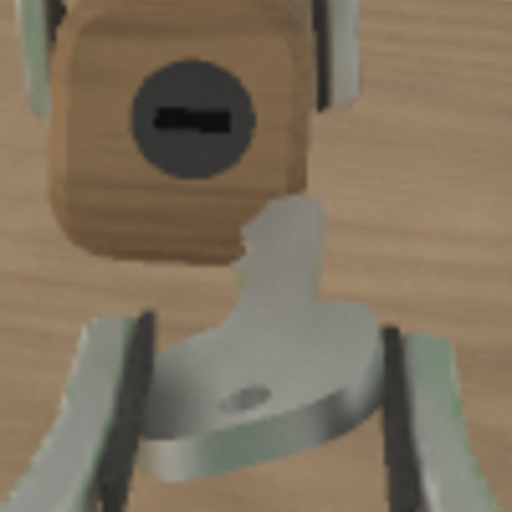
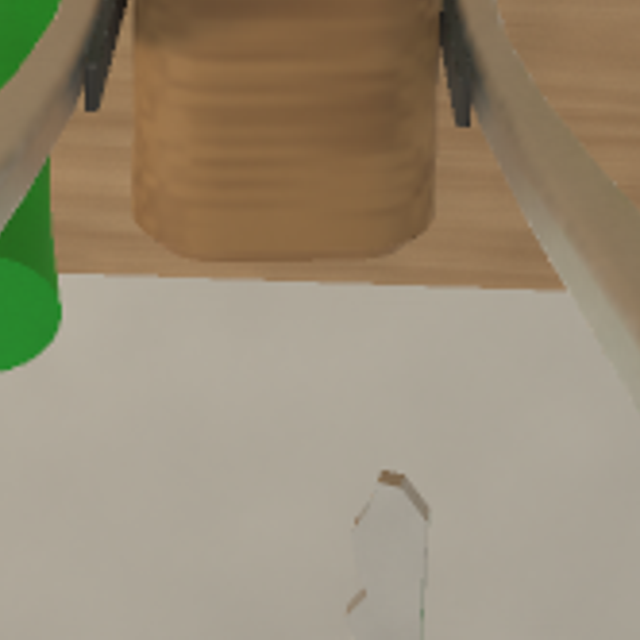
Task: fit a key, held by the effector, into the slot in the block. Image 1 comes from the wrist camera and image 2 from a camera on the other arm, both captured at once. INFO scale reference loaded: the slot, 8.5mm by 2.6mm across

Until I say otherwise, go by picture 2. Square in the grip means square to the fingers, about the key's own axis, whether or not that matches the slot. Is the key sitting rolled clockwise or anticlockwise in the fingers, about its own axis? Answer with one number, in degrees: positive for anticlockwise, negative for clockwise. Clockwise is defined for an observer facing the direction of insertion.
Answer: 20
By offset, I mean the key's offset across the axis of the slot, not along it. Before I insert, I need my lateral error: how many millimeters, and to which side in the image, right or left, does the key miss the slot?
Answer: 10.7 mm, right
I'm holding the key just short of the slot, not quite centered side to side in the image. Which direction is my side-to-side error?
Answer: Rightward.
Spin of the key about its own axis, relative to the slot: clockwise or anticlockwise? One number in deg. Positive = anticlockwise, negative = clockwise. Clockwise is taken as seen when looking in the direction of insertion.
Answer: 20
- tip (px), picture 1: x=284, y=208
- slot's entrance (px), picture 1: x=192, y=120
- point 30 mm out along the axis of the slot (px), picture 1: x=172, y=209
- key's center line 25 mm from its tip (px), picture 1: x=268, y=306
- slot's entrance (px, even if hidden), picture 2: x=292, y=200
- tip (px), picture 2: x=391, y=478
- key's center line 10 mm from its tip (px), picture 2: x=385, y=570
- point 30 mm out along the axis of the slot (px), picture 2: x=287, y=481
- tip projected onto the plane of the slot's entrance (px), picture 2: x=398, y=201
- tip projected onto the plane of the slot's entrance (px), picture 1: x=288, y=121
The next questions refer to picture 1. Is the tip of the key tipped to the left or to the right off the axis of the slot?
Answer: right
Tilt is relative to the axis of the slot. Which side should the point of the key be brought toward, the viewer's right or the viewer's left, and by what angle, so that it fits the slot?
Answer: The viewer's left, 2°
